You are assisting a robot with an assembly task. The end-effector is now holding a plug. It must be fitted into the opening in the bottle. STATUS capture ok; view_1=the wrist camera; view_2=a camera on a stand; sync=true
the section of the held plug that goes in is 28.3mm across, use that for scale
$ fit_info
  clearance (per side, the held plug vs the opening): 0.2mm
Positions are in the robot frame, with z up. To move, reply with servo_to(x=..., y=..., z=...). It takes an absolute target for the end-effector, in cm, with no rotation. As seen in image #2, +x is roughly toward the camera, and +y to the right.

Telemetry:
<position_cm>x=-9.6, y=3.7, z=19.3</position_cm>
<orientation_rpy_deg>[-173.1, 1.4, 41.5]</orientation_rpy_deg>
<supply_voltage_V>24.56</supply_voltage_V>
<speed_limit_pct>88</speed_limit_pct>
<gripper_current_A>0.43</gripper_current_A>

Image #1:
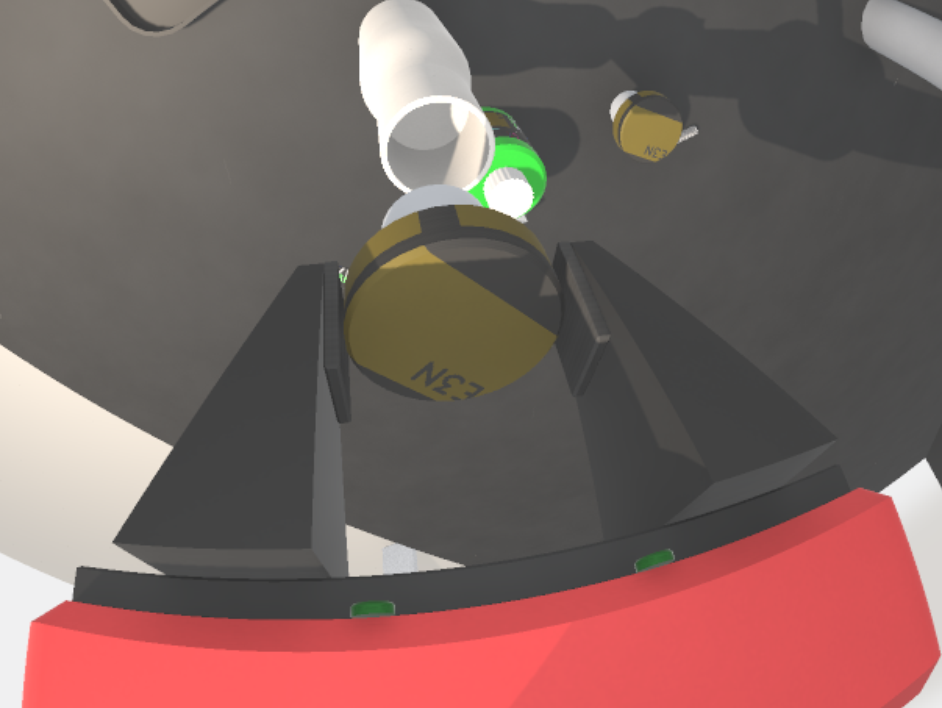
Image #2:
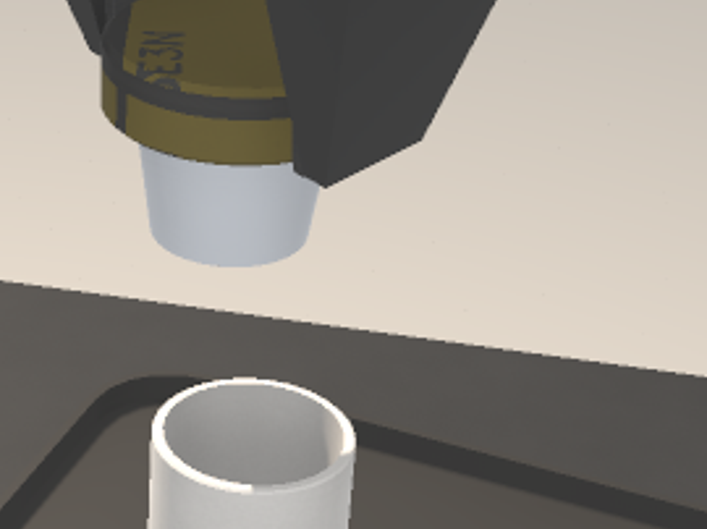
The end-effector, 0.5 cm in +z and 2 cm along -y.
servo_to(x=-9.6, y=1.7, z=19.8)

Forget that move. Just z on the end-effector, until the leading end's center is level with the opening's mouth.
servo_to(x=-9.6, y=3.7, z=15.8)
